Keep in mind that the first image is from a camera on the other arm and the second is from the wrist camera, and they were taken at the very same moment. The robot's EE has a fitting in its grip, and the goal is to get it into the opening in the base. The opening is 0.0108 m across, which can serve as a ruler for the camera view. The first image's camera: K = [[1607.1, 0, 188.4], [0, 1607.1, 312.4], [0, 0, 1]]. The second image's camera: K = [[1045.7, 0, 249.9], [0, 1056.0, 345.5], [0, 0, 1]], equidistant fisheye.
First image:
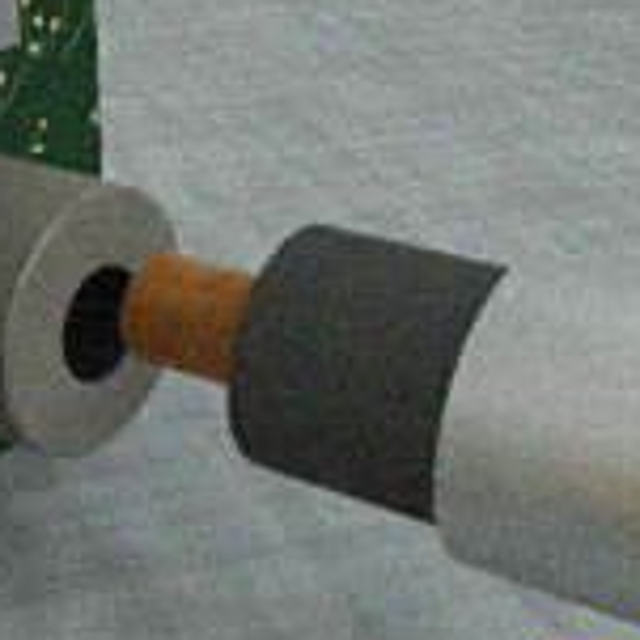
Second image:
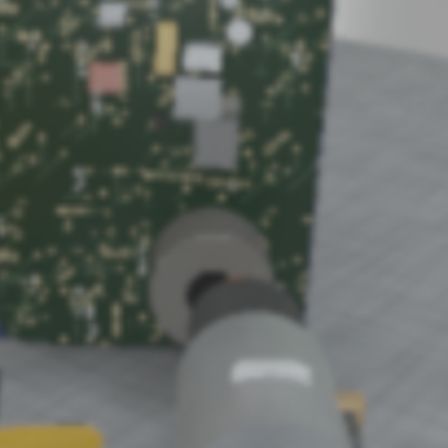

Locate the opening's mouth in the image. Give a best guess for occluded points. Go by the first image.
(101, 324)
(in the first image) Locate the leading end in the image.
(153, 305)
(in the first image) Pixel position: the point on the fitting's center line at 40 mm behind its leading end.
(574, 426)
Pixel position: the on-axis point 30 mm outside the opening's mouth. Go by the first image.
(403, 415)
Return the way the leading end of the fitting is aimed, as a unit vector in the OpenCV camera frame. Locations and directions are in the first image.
[-0.81, -0.23, 0.54]
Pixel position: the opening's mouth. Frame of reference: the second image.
(212, 295)
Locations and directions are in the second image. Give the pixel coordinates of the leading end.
(239, 298)
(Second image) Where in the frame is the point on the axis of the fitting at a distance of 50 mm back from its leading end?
(260, 430)
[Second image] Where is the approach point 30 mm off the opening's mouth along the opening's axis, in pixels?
(219, 365)
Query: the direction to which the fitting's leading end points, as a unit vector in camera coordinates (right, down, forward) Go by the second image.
[-0.07, -0.44, 0.90]
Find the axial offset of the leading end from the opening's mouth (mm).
1.8 mm
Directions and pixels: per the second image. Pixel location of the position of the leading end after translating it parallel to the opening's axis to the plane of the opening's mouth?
(239, 294)
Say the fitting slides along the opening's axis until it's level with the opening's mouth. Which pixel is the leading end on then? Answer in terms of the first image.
(137, 300)
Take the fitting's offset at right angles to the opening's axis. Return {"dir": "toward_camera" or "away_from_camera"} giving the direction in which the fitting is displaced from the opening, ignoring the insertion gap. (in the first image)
{"dir": "away_from_camera"}
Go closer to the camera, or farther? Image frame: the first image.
Closer.
